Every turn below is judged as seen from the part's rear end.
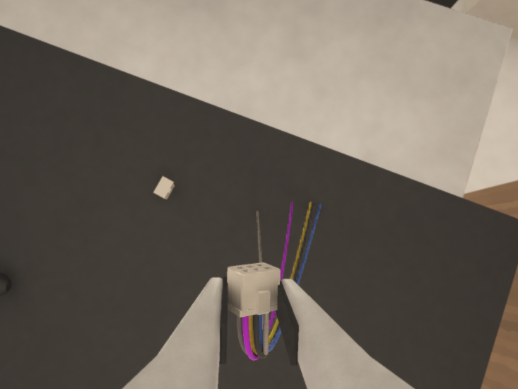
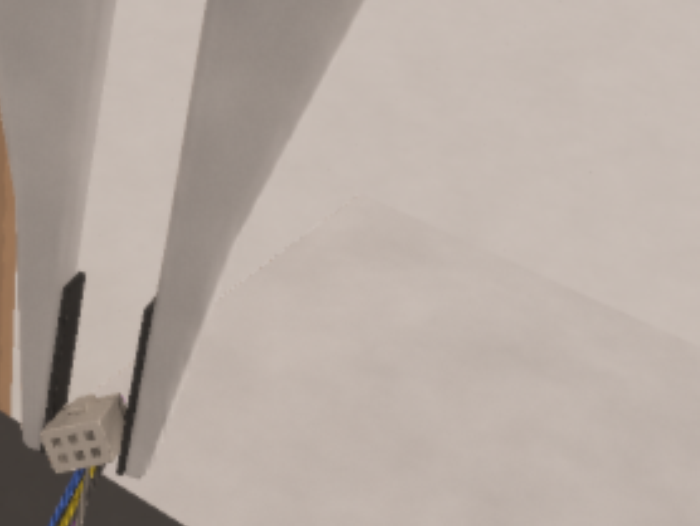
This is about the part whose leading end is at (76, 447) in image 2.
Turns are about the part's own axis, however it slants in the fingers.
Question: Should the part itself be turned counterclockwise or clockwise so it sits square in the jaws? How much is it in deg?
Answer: 29.1° counterclockwise
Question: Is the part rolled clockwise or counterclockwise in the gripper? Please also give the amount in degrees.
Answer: 29.1° clockwise
